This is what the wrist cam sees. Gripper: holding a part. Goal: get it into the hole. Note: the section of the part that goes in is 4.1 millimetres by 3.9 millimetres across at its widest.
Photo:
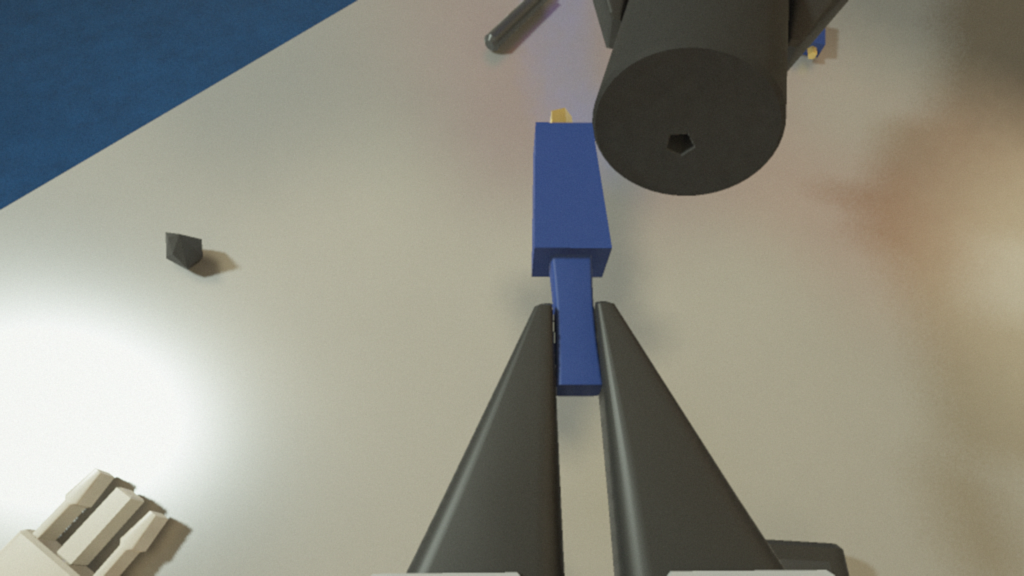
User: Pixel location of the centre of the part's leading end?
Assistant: [560, 115]

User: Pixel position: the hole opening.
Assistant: [679, 144]

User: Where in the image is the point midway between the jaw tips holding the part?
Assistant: [573, 313]

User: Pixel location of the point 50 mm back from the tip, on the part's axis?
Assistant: [577, 373]

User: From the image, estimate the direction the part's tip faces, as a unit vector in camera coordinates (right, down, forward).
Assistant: [-0.01, -0.88, 0.47]

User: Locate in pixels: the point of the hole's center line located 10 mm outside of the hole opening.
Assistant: [672, 182]

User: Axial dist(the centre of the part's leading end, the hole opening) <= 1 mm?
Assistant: Yes

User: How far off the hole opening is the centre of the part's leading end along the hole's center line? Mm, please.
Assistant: 0.8 mm

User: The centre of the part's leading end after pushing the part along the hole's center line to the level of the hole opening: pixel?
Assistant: [561, 113]

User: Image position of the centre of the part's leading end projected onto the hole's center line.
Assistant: [679, 147]

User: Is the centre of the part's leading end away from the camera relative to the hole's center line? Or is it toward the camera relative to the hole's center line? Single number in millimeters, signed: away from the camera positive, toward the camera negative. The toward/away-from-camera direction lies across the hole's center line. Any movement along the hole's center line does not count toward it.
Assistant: -0.6

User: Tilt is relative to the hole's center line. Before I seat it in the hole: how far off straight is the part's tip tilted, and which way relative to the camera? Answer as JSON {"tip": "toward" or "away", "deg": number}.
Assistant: {"tip": "toward", "deg": 4.8}

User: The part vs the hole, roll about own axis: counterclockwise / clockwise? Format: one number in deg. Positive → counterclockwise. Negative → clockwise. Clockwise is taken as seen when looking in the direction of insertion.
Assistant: -2.2

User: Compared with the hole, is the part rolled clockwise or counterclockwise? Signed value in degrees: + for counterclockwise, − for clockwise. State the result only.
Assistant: -2.2
